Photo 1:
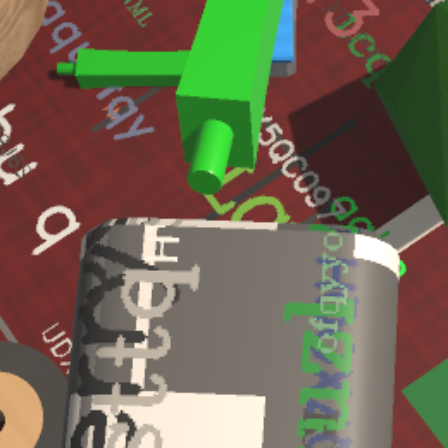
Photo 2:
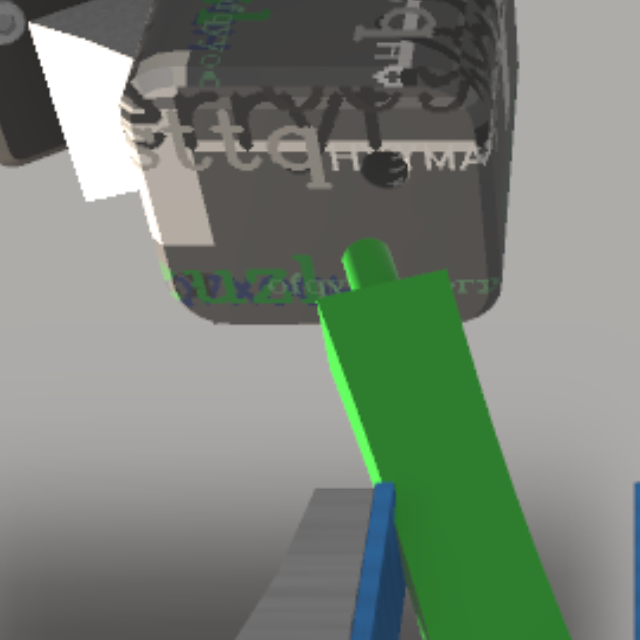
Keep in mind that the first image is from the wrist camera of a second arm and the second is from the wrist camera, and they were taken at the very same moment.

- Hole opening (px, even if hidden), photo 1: [211, 299]
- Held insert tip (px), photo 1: [204, 182]
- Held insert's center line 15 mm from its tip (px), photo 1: [229, 77]
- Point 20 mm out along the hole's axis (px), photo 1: [226, 111]
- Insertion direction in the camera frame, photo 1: [-0.05, 0.98, -0.21]
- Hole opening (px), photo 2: [385, 169]
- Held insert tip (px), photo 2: [365, 255]
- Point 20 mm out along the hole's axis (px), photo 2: [358, 344]
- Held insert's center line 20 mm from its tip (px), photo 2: [432, 455]
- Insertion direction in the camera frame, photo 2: [-0.01, -0.74, 0.67]
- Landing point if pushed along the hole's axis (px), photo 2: [381, 153]
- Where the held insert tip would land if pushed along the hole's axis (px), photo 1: [195, 298]
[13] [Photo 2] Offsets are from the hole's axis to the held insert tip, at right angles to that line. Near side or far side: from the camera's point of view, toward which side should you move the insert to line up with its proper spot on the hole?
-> Far side
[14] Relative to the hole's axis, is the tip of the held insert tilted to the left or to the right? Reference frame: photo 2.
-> Left
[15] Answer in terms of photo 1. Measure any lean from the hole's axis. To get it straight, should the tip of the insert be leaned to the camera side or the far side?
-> Lean it 17.7° to the far side.
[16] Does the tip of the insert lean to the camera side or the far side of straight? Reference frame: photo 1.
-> It leans to the camera side, by 17.7°.
